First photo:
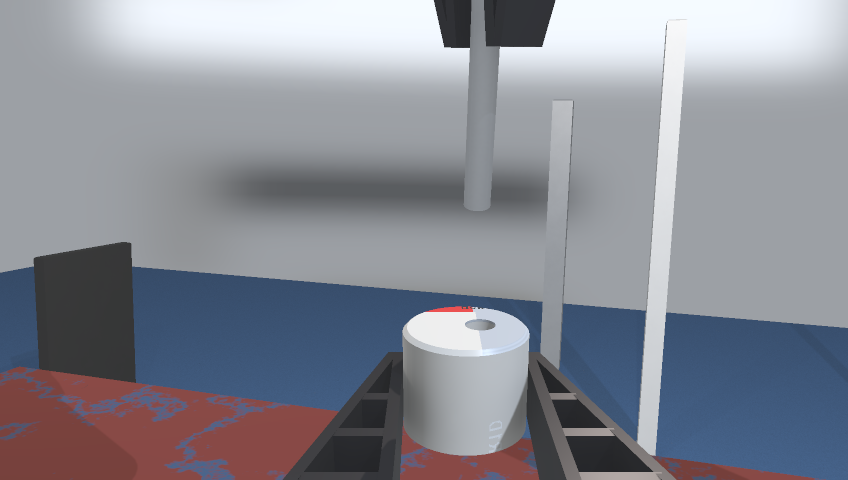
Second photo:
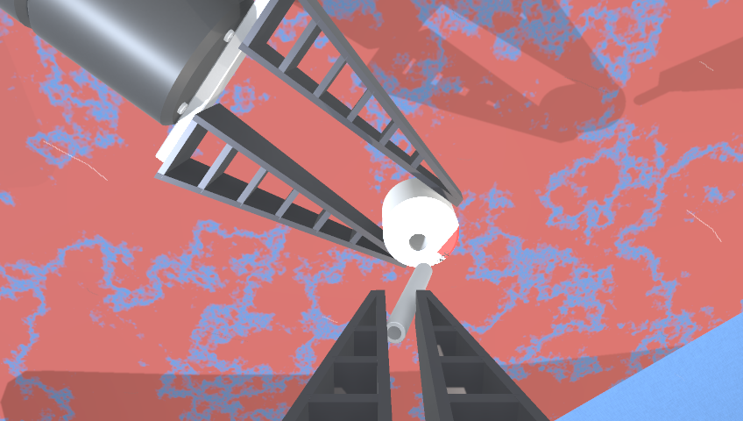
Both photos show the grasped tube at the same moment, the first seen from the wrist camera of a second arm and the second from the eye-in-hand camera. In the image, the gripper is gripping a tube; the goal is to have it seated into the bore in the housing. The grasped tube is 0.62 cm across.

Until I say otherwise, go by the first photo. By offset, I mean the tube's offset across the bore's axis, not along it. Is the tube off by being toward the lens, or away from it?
Toward the lens, 1.5 mm.

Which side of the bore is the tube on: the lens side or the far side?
the lens side

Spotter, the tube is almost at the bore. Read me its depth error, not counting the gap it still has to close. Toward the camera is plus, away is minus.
+1.5 mm

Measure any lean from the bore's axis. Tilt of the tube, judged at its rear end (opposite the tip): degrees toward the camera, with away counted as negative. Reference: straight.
15°

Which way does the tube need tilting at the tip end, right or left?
Right

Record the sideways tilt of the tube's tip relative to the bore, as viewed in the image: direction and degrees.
Left, 2°

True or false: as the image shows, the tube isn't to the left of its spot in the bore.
False

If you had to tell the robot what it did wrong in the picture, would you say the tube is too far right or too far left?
I'd say it's too far left.
